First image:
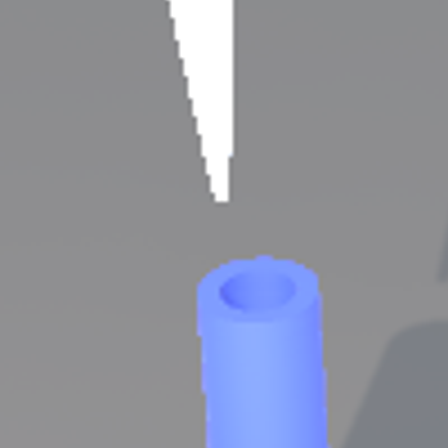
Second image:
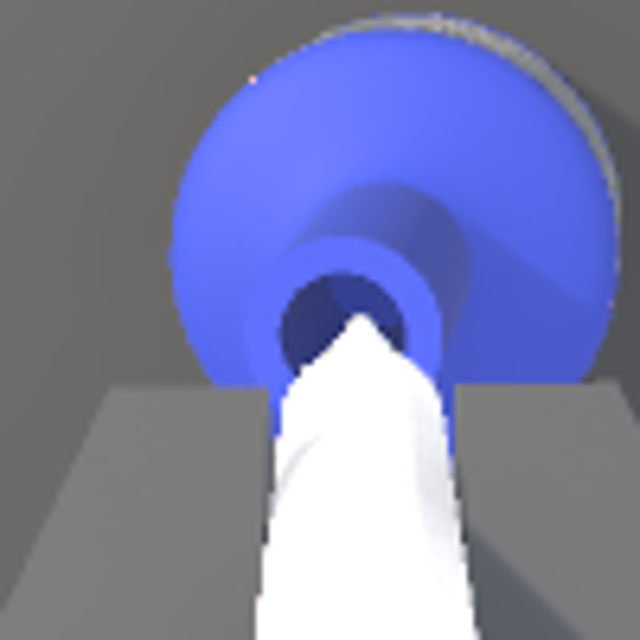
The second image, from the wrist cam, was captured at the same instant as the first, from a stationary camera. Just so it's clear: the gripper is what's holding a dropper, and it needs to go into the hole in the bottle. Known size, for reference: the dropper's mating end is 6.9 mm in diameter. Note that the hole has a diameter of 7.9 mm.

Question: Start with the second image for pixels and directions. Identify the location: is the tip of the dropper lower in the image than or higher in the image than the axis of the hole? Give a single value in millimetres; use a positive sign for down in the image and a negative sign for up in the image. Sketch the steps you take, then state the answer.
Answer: Tip at [361, 328], hole at [342, 336]
Gap along the axis ≈ 10.3 mm
Pushed straight in, it lands at [378, 299]
Its miss has a component of 37.7 px up in the image
Scale that way ≈ 16.19 px/mm
Offset = 37.7 / 16.19 = 2.3 mm
Answer: -2.3
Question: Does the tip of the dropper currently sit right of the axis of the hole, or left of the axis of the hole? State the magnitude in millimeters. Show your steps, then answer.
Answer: Tip at [361, 328], hole at [342, 336]
Gap along the axis ≈ 10.3 mm
Pushed straight in, it lands at [378, 299]
Its miss has a component of 35.8 px right
Scale that way ≈ 16.16 px/mm
Offset = 35.8 / 16.16 = 2.2 mm
Answer: 2.2 mm right
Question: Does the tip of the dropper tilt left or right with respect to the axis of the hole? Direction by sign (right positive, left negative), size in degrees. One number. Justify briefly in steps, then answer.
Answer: Tip at [361, 328]
50 mm back along its center line: [364, 547]
If it were straight, that would be at [235, 543]
The difference has a component of 128.6 px right
At about 24.36 px/mm, that's 128.6 / 24.36 = 5.3 mm
Its rear end leans asin(5.3 / 50) = 6° that way, so its tip points left
Answer: -6
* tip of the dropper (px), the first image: [222, 199]
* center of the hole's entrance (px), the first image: [258, 290]
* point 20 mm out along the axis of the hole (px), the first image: [246, 119]
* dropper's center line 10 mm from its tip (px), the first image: [212, 108]
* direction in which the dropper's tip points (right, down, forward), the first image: [0.07, 0.88, 0.46]
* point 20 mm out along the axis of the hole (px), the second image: [303, 401]
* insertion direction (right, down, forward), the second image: [0.12, -0.02, 0.99]
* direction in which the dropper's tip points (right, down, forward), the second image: [0.01, -0.02, 1.00]
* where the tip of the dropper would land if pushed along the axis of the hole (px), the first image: [228, 285]
